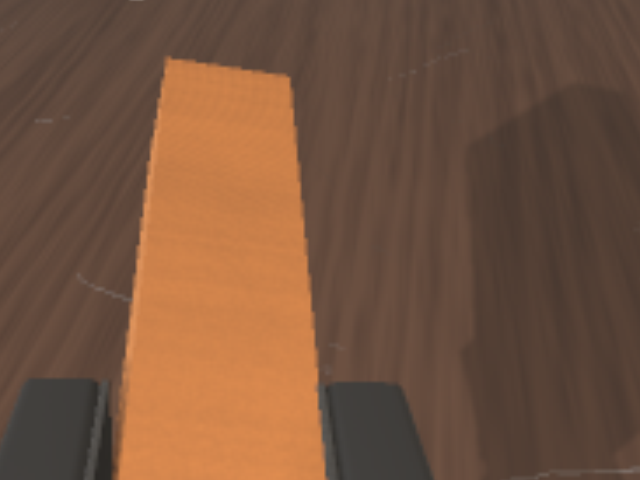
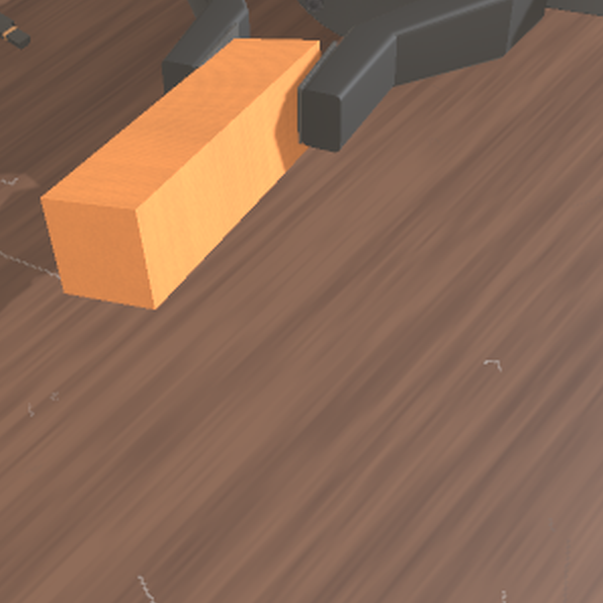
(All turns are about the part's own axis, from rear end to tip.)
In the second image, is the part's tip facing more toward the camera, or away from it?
Toward
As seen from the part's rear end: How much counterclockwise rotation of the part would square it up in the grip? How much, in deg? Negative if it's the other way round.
+9
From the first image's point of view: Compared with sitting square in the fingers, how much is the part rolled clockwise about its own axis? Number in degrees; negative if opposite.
+9
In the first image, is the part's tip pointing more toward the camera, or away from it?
Away
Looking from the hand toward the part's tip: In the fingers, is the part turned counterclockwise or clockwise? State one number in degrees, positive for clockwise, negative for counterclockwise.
+9
